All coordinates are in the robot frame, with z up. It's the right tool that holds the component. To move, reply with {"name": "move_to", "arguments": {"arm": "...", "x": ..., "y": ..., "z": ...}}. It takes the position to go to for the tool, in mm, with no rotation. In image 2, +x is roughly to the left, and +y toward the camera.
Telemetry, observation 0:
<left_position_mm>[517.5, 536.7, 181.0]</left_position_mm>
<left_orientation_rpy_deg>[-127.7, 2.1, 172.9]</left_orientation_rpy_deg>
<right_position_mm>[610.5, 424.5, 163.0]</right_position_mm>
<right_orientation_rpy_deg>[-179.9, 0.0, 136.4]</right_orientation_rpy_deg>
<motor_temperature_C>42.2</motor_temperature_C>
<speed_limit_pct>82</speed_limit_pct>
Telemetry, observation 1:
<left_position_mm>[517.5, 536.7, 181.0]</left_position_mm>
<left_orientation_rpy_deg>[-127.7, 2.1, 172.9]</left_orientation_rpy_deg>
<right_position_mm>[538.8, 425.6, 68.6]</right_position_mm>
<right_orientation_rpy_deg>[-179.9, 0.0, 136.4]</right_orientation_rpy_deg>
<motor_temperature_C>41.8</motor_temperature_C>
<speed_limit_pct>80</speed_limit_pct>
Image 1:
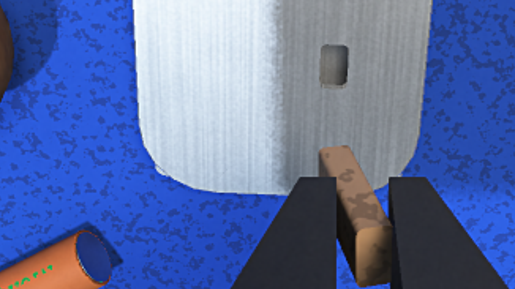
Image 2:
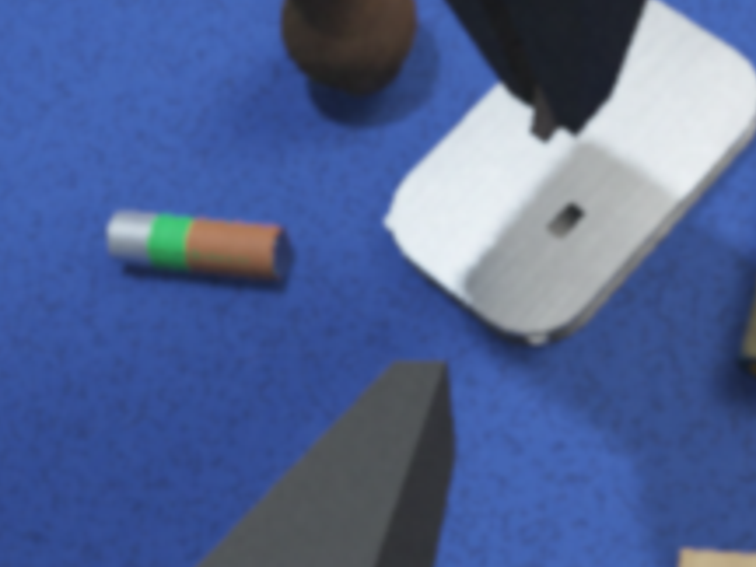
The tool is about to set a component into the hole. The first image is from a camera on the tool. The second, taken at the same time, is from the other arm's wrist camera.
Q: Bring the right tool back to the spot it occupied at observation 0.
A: {"name": "move_to", "arguments": {"arm": "right", "x": 610.5, "y": 424.5, "z": 163.0}}
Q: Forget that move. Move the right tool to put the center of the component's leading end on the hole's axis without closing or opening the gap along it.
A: {"name": "move_to", "arguments": {"arm": "right", "x": 540.5, "y": 427.1, "z": 68.6}}
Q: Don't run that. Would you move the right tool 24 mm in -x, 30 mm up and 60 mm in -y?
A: {"name": "move_to", "arguments": {"arm": "right", "x": 514.8, "y": 365.6, "z": 98.6}}
